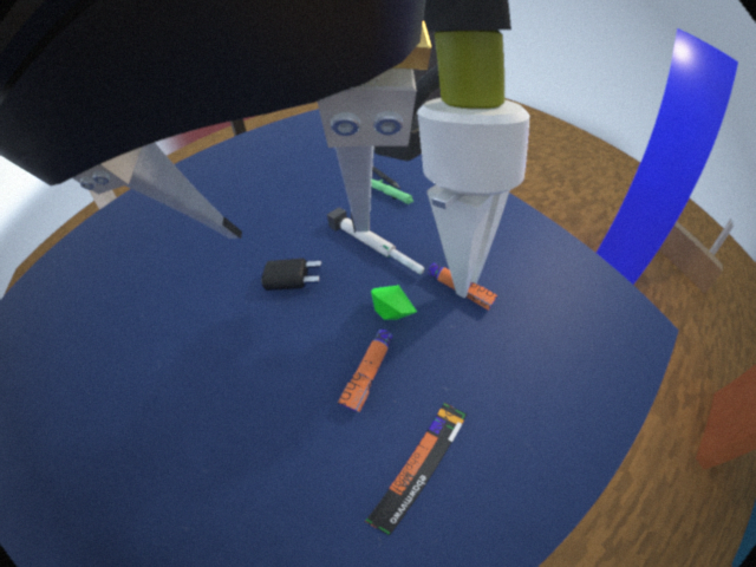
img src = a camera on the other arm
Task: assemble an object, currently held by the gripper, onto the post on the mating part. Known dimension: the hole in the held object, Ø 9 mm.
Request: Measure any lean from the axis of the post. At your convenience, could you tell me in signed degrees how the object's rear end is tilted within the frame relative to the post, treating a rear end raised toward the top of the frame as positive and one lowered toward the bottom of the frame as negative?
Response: +3°
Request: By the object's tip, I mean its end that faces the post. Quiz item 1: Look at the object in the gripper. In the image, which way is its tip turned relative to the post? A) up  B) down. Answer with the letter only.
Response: B
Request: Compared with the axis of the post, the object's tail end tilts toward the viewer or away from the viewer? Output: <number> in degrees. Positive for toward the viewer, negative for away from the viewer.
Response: -3
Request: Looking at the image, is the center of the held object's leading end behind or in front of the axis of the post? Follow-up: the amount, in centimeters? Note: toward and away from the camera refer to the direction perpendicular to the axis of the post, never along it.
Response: Hard to tell from this view: probably between 0.10 cm in front and 1.30 cm behind. A closer look or another angle would help.
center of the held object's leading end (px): (431, 268)
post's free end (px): (422, 271)
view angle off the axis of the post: 68°
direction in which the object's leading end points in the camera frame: [-0.77, -0.47, 0.43]
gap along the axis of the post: 0.35 cm
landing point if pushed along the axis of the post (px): (428, 266)
